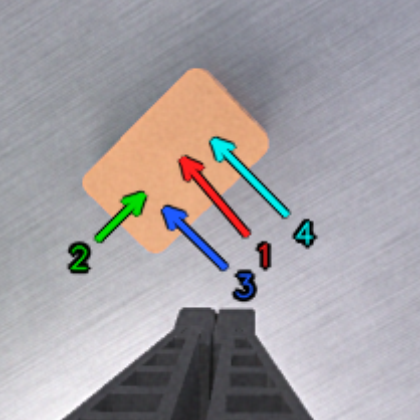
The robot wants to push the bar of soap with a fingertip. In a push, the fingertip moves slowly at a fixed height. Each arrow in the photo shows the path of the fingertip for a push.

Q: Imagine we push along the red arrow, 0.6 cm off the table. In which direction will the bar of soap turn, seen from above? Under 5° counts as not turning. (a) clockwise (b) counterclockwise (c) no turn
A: c
